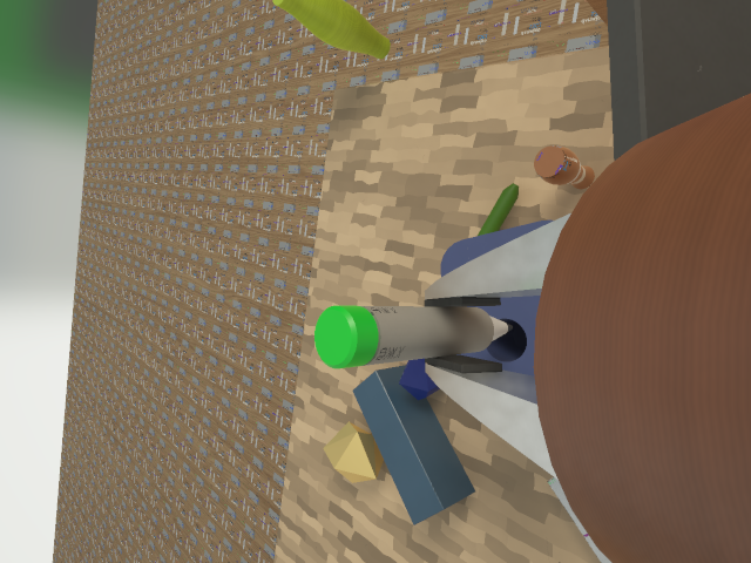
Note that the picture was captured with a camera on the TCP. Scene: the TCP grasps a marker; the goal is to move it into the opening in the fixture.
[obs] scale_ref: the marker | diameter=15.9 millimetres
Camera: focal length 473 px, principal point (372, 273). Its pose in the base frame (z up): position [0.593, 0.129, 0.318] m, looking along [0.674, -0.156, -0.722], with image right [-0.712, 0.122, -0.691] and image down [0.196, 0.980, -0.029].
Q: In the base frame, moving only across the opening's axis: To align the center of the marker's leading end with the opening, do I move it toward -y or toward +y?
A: +y
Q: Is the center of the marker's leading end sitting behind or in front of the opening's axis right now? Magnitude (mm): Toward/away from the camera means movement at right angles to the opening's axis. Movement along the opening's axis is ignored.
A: in front, 4.3 mm
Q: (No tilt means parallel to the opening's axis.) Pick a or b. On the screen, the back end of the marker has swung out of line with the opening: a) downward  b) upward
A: b
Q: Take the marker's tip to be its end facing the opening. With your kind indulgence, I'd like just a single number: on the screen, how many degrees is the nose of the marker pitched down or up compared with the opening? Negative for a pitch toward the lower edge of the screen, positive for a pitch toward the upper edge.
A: -2°
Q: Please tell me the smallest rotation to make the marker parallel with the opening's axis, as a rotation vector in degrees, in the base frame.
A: [-1, -10, 0]
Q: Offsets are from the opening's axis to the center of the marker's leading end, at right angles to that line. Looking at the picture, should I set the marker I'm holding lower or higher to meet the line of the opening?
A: lower
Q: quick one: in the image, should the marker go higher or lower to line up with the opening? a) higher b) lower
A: b
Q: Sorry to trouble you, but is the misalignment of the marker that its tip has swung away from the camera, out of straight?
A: No
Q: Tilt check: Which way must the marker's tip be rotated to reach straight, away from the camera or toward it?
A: The tip must be rotated 10° away from the camera.
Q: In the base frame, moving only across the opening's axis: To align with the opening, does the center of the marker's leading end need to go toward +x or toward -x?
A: +x
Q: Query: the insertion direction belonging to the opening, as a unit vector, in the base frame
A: [0.19, 0.00, -0.98]
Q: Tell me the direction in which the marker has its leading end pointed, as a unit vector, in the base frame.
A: [0.02, 0.03, -1.00]
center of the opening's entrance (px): (505, 340)
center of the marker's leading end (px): (511, 327)
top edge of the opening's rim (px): (501, 318)
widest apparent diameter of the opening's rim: 44 px
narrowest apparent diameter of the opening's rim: 42 px
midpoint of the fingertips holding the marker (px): (441, 330)
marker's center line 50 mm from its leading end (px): (438, 331)
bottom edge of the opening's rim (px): (508, 361)
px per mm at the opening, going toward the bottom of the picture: 2.5
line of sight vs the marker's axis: 27°
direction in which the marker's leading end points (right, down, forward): [0.68, 0.06, 0.73]
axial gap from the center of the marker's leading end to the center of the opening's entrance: 3.2 mm
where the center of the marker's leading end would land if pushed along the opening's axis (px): (513, 327)
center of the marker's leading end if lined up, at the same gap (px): (502, 340)
